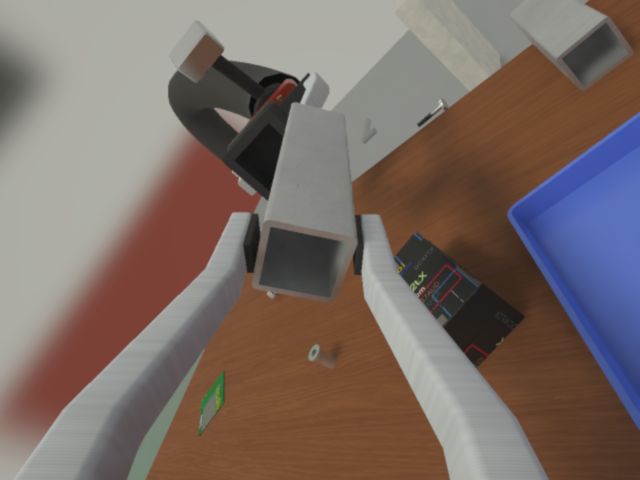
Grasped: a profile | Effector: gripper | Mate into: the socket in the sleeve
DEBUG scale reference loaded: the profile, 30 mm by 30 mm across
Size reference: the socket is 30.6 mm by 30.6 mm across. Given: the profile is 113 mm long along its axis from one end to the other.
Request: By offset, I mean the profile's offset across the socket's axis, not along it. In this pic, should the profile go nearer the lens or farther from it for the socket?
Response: Farther
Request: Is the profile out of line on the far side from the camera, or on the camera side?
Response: On the camera side, 19.8 mm.
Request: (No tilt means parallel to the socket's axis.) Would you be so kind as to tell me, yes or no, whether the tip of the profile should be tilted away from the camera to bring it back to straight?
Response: Yes
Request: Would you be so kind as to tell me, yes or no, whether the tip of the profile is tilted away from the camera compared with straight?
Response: No
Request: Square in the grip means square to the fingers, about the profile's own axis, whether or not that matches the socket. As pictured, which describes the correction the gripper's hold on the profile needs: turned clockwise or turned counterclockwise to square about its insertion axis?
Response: It needs to be turned counterclockwise.
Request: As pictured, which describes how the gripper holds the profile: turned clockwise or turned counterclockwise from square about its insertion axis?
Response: It's held turned clockwise from square.
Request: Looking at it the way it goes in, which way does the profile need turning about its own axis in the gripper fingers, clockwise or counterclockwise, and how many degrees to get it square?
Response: 13° counterclockwise
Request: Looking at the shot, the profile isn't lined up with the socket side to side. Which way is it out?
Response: Right
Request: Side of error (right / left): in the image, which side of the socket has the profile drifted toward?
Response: Right
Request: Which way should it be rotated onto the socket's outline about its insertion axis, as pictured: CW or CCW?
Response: CW
